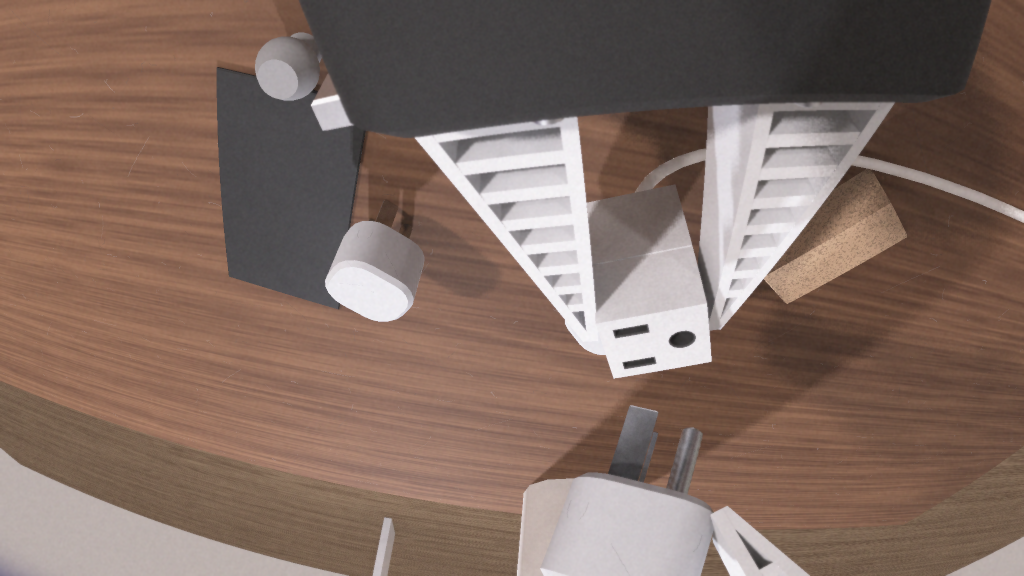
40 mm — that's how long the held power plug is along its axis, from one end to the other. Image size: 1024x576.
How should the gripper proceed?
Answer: Swing the held power plug's rear end 20.9° right and 6.4° to the near side, pivoting on its tip. Roll it 6.8° counterclockwise, as seen from its rear end. Move the held power plug 5.7 mm to the near side. Then push it straight in.
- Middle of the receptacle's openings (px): (657, 344)
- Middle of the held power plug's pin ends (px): (667, 424)
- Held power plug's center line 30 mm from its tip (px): (627, 556)
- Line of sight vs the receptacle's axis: 53.5°
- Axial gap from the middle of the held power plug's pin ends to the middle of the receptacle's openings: 18.2 mm
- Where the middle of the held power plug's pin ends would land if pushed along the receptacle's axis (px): (658, 358)
